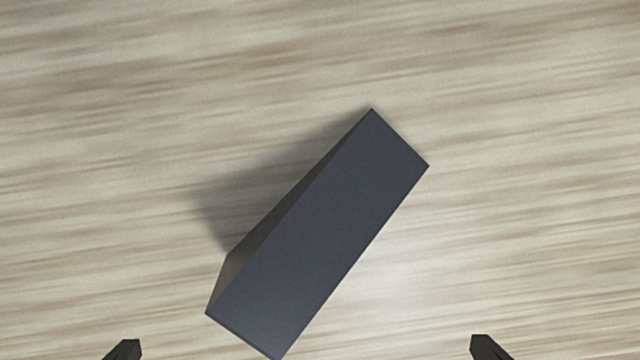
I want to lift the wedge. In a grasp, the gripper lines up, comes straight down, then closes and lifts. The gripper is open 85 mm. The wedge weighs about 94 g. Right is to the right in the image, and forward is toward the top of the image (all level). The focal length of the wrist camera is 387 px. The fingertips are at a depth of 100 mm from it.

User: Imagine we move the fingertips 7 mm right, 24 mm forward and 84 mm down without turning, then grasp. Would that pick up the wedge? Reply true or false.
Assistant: false
